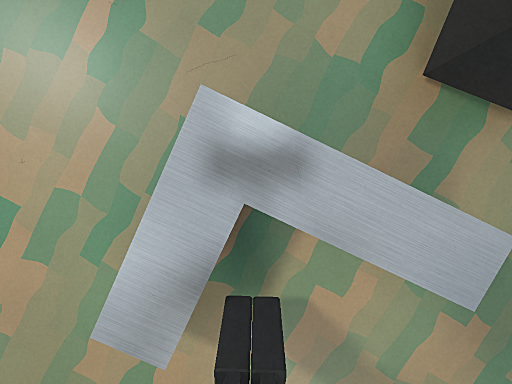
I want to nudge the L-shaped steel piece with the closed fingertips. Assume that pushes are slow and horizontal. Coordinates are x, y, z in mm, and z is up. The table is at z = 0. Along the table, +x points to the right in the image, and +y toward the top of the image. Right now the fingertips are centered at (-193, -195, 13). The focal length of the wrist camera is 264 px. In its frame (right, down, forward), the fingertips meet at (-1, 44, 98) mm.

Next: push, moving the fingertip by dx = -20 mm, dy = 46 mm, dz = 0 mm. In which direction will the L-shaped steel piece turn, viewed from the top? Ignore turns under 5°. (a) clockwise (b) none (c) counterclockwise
a

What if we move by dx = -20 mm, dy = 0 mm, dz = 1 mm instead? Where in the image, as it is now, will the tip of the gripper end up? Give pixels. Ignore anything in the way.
(197, 311)

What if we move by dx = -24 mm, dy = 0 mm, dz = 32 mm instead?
(153, 380)

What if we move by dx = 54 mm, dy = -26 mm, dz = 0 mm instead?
(395, 375)
